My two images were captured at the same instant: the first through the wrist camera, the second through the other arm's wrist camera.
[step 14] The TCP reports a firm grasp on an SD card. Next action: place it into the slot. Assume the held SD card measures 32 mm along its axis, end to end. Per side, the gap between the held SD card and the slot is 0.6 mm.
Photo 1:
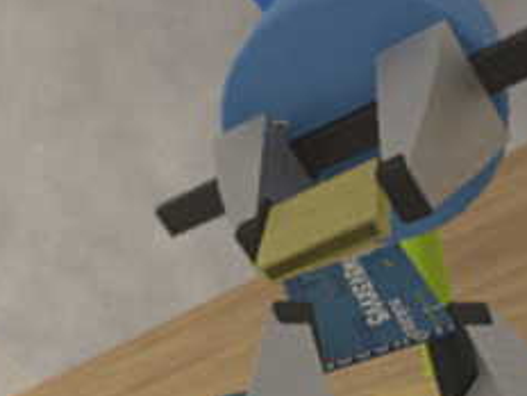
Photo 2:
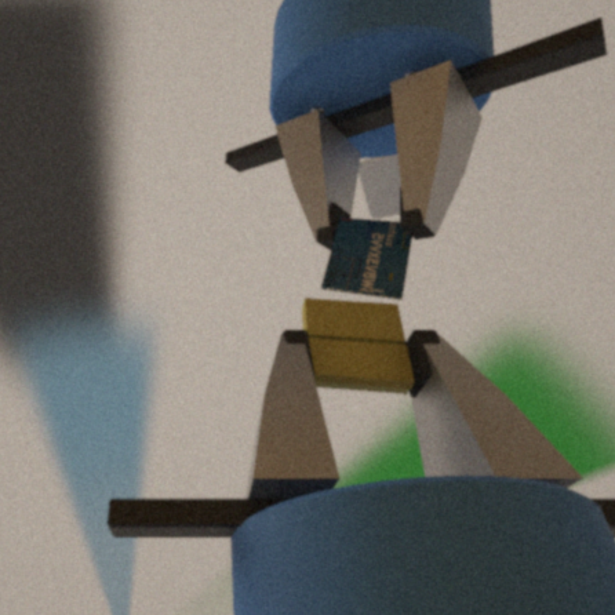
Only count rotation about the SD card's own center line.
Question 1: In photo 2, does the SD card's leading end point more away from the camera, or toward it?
toward

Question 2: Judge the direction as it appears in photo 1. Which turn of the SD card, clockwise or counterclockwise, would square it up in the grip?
clockwise
